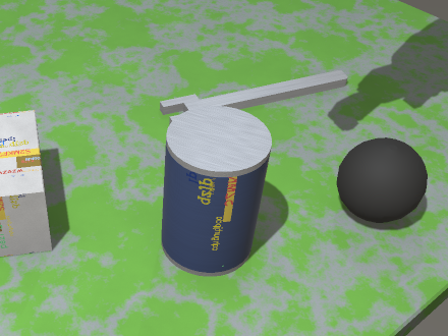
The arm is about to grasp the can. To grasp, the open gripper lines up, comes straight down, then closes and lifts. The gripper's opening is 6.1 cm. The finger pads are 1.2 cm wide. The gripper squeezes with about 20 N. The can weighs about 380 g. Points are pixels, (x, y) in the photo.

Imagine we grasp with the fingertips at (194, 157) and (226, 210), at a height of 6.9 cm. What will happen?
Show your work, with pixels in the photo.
Way in: a finger hits the can at (224, 170).
Answer: A finger hits the can on the way in.
